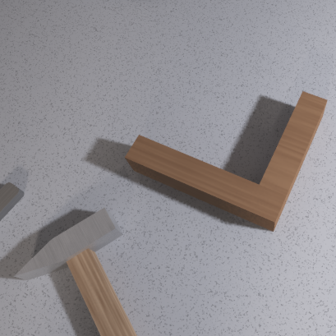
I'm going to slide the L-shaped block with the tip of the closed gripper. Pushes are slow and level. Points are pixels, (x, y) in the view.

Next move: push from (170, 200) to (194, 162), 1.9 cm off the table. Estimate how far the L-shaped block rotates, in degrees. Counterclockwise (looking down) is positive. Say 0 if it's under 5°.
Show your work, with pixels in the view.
In the view, it goes mostly up.
The center of mass is at (242, 167).
The push's line passes left of the center of mass.
Pushing up, left of the center of mass, turns it clockwise.
Answer: -14
